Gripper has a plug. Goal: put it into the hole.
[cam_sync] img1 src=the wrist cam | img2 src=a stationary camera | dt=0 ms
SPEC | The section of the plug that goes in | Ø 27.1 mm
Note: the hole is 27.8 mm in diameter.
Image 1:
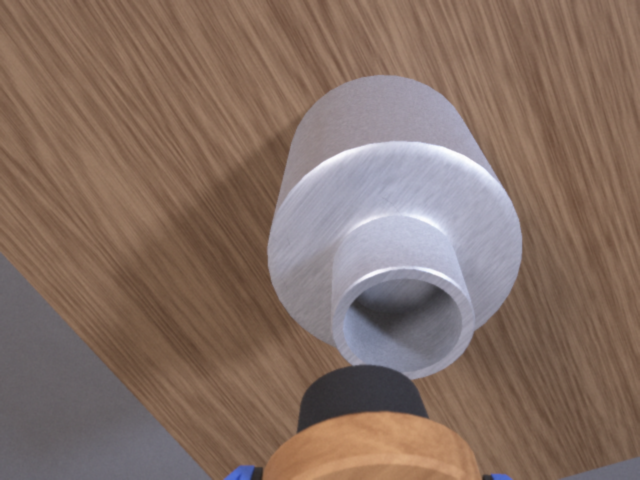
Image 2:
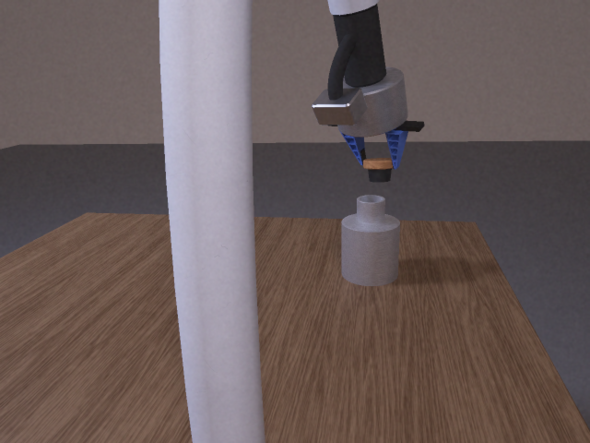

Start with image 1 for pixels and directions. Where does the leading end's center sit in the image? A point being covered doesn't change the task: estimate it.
(360, 406)
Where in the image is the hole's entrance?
(402, 327)
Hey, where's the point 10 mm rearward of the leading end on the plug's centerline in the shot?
(365, 450)
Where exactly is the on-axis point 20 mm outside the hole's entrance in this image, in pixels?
(411, 389)
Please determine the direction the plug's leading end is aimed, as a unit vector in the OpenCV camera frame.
[-0.04, -0.56, 0.83]
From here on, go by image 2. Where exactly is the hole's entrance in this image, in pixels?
(370, 198)
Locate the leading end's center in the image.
(379, 180)
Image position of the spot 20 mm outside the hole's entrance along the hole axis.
(371, 182)
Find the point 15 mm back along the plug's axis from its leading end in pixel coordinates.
(379, 168)
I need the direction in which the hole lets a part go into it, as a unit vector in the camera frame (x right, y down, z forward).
[0.04, 0.94, 0.33]
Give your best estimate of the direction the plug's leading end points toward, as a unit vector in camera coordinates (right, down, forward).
[0.05, 0.97, 0.23]
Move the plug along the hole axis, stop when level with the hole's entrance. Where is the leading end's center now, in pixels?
(379, 199)
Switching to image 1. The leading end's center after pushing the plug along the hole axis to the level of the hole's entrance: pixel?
(358, 332)
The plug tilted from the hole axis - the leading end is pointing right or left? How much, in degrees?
4° left
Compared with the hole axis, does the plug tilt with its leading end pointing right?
no
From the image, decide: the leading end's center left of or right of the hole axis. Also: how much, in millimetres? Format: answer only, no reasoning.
10.5 mm left
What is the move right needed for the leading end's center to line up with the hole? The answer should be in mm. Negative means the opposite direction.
10.5
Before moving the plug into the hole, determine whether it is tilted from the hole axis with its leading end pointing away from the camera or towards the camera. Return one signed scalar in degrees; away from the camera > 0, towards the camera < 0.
-5
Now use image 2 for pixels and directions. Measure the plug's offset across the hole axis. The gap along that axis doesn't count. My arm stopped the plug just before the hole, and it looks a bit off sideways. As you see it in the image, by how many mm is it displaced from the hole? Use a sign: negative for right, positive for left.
-9.9 mm
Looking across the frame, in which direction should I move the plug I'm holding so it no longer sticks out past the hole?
To the left.
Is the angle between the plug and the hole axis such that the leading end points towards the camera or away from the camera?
towards
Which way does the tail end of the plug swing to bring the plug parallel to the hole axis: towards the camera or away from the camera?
towards
